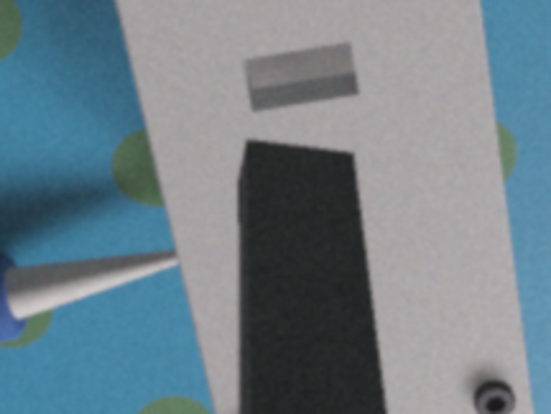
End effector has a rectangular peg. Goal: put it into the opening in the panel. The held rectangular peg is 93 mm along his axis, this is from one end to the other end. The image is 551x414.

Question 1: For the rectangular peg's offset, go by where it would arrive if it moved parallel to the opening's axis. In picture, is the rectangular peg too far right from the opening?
No
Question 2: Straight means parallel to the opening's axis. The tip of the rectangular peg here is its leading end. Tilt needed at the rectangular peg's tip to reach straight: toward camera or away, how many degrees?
Away, 7°
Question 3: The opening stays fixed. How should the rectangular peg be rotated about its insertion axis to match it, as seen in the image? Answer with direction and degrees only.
counterclockwise 20 degrees
